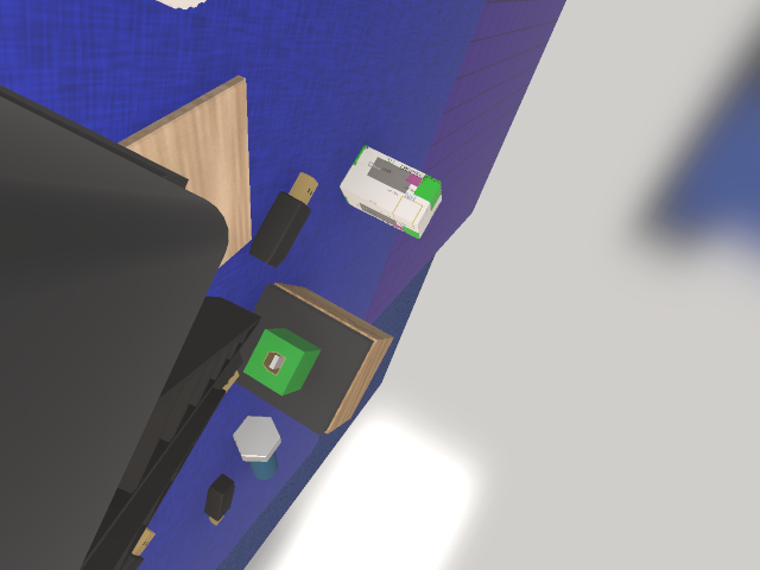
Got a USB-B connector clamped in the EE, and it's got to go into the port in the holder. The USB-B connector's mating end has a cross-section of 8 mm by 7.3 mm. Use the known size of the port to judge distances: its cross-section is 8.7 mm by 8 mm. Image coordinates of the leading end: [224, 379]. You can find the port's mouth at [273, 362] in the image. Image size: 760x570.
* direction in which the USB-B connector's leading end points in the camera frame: [-0.06, 0.49, 0.87]
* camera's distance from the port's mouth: 24.2 cm
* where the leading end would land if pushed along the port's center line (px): [270, 369]
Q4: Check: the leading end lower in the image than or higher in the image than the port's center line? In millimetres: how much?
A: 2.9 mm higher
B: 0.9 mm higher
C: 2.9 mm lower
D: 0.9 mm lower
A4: C
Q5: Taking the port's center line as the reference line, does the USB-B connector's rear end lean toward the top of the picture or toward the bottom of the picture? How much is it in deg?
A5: Hard to tell from this view: probably between 33.0° up and 2.0° down. A closer look or another angle would help.
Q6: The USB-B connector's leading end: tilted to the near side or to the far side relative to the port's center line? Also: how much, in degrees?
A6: Unclear from this view: probably between 4.0° to the near side and 33.0° to the far side. A closer look or another angle would help.
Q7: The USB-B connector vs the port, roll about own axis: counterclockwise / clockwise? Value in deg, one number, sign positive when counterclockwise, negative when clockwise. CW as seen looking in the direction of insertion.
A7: 0.0
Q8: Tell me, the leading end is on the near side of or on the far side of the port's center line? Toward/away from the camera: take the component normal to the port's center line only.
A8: far side
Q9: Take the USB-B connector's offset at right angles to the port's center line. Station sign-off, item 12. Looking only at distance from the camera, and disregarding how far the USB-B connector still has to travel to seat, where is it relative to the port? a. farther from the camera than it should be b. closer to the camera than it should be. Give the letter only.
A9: a
